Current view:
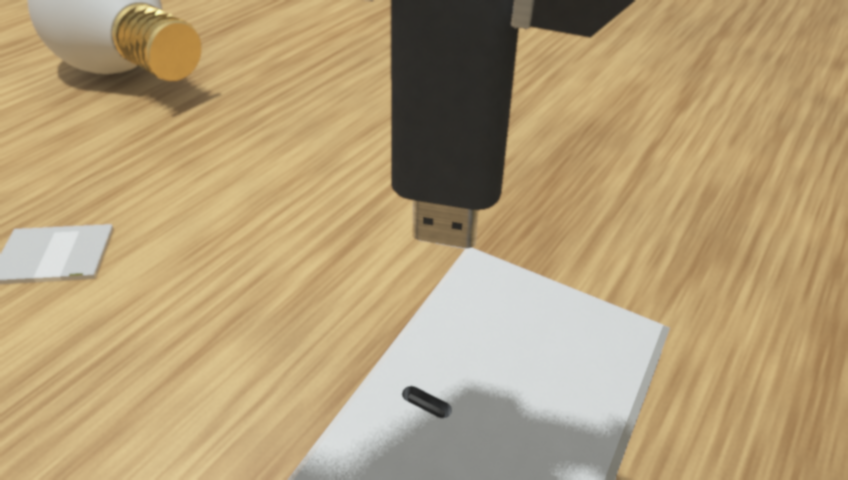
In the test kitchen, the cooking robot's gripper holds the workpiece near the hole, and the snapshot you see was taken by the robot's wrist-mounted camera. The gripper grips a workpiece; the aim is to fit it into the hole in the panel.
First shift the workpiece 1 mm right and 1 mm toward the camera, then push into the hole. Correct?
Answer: Not yet. That move goes the wrong way. Tilt the workpiece's rear end 9° toward the camera, pivoting on its leading end. Twist it 14° clockwise, as seen from its rear end. Shift the workpiece 1 mm left and 1 mm toward the camera. Then guide it straight in.
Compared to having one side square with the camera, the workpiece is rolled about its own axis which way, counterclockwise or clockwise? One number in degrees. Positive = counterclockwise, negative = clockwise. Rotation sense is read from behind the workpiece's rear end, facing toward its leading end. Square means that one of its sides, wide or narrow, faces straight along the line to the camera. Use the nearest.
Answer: -12
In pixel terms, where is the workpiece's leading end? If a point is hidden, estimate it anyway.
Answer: (443, 240)
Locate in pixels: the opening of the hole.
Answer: (426, 401)
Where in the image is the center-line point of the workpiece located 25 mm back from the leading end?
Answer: (453, 43)
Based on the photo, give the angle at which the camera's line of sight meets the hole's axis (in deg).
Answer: 33°
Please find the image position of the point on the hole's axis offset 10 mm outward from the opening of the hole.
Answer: (428, 365)
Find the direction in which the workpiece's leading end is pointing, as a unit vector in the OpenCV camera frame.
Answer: [-0.03, 0.83, 0.55]
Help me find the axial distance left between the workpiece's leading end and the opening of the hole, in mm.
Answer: 35 mm
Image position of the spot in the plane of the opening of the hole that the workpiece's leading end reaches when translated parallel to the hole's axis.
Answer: (433, 397)
